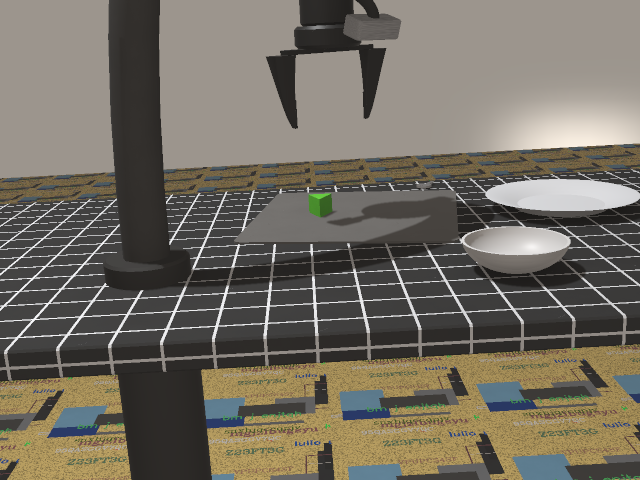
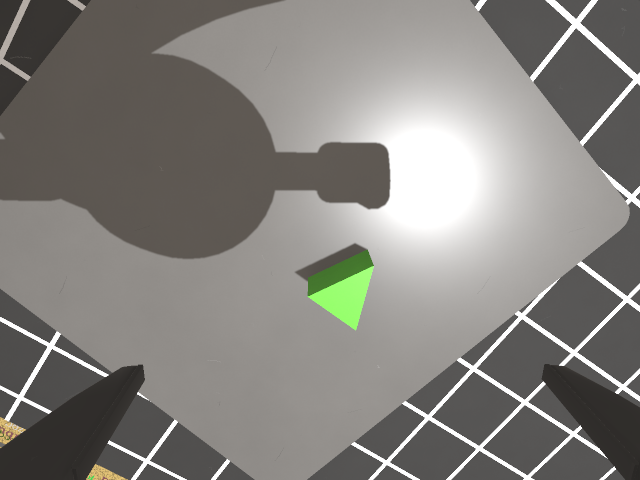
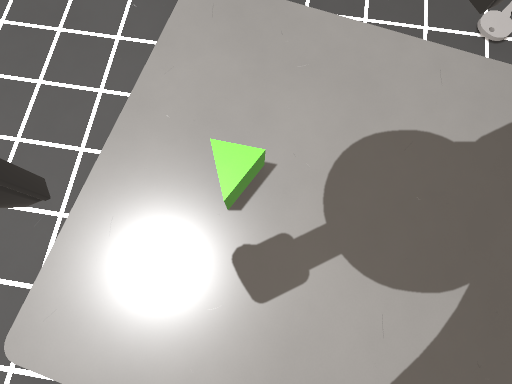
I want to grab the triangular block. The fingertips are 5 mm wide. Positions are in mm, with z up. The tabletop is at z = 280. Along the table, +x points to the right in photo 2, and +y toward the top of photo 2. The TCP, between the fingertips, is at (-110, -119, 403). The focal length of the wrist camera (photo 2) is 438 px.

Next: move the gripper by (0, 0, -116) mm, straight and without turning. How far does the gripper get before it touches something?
All the way

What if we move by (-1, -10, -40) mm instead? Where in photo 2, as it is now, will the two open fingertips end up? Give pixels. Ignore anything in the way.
(184, 331) and (480, 331)

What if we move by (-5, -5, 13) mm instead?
(108, 419) and (544, 417)

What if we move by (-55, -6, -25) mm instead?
(5, 344) and (338, 344)

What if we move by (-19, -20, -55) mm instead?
(153, 335) and (422, 335)

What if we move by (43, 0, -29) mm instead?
(302, 320) and (623, 320)

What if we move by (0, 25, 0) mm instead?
(132, 288) and (556, 289)
